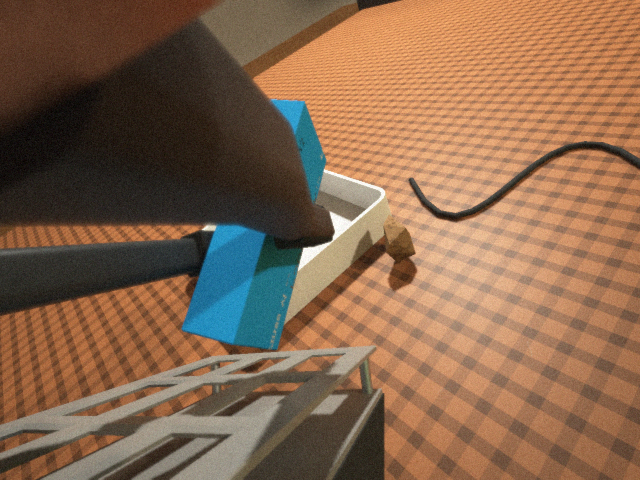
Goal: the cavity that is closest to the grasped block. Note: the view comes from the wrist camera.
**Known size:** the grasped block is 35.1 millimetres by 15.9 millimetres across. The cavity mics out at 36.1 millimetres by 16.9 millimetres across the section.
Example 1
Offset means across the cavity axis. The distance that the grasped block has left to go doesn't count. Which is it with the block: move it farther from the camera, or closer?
Move it closer to the camera, 1.9 mm.
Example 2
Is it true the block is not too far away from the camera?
No
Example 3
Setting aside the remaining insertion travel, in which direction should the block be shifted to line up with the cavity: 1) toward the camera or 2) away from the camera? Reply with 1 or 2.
1
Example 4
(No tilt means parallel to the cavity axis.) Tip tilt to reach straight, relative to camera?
3.4° away from the camera.
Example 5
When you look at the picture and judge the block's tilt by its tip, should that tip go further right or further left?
The tip should go further right.
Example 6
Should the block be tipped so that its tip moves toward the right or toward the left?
Its tip should move toward the right.
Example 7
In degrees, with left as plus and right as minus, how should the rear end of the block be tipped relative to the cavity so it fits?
+21.4°
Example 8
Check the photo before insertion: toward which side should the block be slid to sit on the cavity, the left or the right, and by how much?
The right, 6.5 mm
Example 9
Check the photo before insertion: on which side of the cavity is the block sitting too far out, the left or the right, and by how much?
The left, 6.5 mm
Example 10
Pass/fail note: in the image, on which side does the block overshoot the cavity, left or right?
Left
